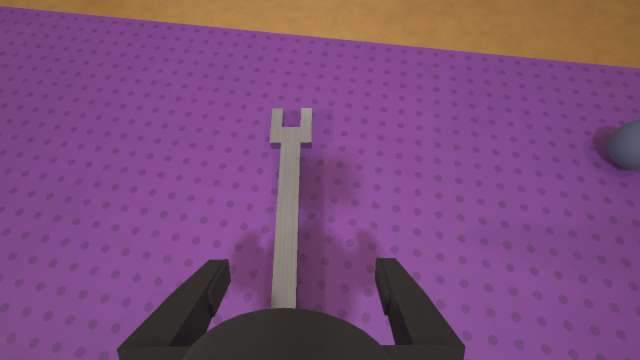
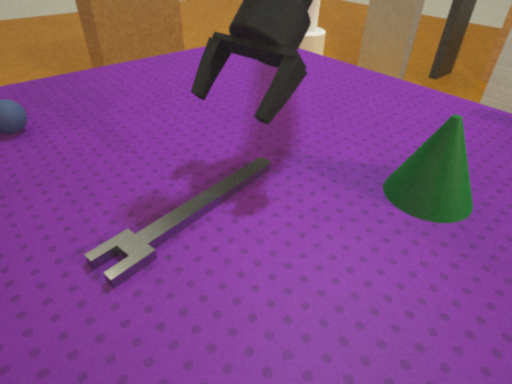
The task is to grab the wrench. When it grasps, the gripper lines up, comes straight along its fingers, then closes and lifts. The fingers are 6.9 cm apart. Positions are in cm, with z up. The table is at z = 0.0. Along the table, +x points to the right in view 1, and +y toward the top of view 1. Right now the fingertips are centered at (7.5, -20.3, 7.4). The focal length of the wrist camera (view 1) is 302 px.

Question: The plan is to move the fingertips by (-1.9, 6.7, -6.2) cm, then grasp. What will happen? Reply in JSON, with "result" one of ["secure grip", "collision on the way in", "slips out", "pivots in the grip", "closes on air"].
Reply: {"result": "secure grip"}

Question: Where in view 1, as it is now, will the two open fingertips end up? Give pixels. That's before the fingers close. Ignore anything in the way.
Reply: (240, 195) and (331, 194)

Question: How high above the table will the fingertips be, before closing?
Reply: 1.2 cm

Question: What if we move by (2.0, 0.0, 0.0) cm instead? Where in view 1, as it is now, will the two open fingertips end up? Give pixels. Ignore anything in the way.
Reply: (272, 269) and (418, 268)

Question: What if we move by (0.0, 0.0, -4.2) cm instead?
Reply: (249, 283) and (364, 282)

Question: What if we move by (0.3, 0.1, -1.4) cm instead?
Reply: (243, 272) and (376, 271)
